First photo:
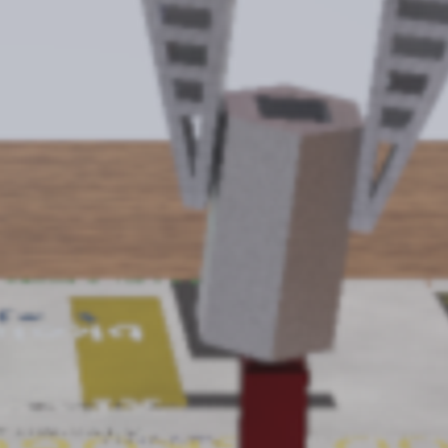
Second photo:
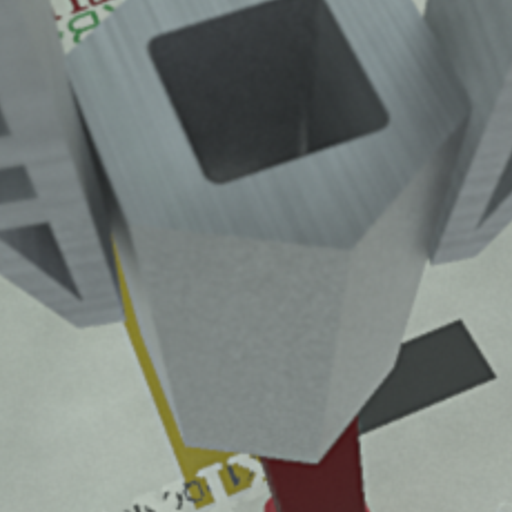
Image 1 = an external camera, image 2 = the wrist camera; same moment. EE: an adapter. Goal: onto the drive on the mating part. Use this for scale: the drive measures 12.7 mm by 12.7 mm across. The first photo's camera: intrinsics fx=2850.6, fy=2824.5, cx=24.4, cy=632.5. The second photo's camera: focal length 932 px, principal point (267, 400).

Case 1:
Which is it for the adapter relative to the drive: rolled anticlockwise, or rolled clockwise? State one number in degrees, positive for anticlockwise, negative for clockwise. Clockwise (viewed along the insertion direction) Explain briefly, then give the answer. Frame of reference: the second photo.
Across its bottom, its midline runs from (163, 390) to (367, 314)
Matched to the drive, that would run from (161, 386) to (368, 318)
So it's rolled about 2° anticlockwise
So: 2
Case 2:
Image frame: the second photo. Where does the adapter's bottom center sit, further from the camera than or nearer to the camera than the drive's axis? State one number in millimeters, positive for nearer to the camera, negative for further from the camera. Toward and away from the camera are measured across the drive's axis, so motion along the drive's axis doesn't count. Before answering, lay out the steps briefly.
The second photo: bottom at (266, 351), drive at (285, 355)
The first photo: bottom at (264, 332), drive at (274, 355)
Let g be the gap along the axis, d the offset away from the second photo's camera, and s the offset to the right in the second photo
s ≈ -2.0 mm
In the second photo it looks 0.8 mm out along the axis: 0.52 g + 0.86 d + 0.02 s = 0.8
In the first photo it looks 4.3 mm out along the axis: 0.97 g + 0.26 d - 0.02 s = 4.3
Solving: g = 4.9 mm, d = -2.0 mm
So: 2.0
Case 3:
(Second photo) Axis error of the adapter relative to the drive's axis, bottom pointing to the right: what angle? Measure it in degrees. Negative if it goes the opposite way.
-6
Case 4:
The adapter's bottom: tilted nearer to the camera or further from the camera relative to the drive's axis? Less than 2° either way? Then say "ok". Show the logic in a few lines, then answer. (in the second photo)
Bottom at (266, 351)
30 mm back along its center line: (266, 197)
If it were straight, that would be at (221, 166)
The difference has a component of 36.5 px nearer to the camera
At about 9.39 px/mm, that's 36.5 / 9.39 = 3.9 mm
Its back end leans asin(3.9 / 30) = 7° that way, so its bottom points further from the camera
So: Further
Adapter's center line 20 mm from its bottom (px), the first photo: (277, 231)
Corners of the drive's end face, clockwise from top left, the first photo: (245, 347), (301, 348), (305, 363), (248, 362)
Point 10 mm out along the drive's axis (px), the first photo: (276, 303)
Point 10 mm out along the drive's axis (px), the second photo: (275, 307)
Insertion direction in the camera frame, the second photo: [0.13, 0.46, 0.88]
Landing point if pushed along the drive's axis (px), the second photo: (272, 373)
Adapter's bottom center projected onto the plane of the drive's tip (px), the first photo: (263, 357)
